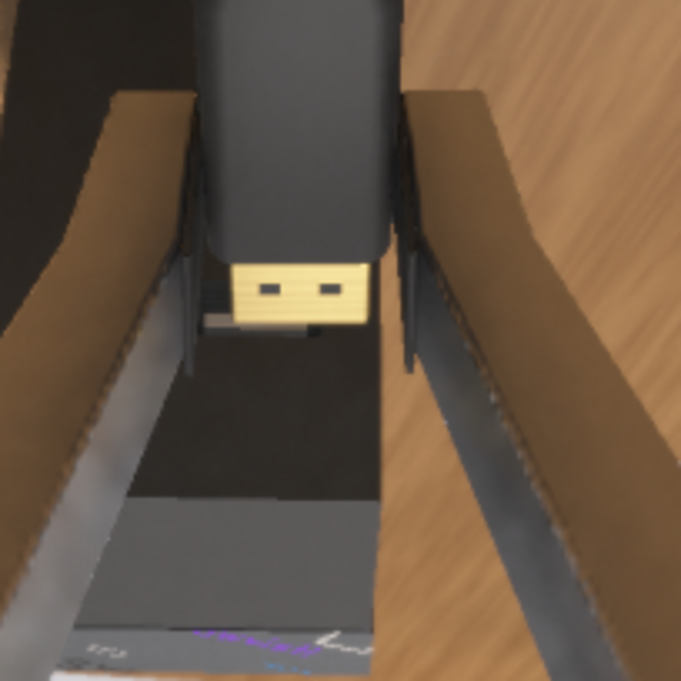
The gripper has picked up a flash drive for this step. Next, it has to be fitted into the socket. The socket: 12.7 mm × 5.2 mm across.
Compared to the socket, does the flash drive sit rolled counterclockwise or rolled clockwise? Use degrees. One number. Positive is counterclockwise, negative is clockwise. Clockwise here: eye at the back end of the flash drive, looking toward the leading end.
2

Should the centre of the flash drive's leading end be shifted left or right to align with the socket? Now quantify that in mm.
Left, 4.0 mm

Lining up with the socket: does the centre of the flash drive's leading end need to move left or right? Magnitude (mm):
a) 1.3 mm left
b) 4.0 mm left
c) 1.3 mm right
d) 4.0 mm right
b

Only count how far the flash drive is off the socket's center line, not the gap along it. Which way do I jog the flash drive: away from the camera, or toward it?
away

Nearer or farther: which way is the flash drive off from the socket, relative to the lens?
Nearer

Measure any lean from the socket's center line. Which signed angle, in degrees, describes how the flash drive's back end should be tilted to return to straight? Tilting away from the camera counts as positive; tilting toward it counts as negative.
-6°

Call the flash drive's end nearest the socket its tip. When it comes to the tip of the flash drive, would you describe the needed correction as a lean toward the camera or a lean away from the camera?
Away

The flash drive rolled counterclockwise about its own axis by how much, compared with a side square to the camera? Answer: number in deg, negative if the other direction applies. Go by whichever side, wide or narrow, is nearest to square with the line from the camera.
0

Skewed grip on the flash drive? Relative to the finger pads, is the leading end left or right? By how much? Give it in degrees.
0 degrees
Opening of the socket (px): [256, 307]
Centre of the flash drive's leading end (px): [300, 299]
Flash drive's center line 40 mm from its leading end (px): [298, 22]
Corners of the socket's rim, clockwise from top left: [190, 279], [324, 281], [323, 337], [186, 334]
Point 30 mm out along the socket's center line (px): [250, 154]
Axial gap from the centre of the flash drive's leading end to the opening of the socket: 9.5 mm
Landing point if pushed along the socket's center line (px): [300, 343]
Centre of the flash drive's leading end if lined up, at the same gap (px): [254, 263]
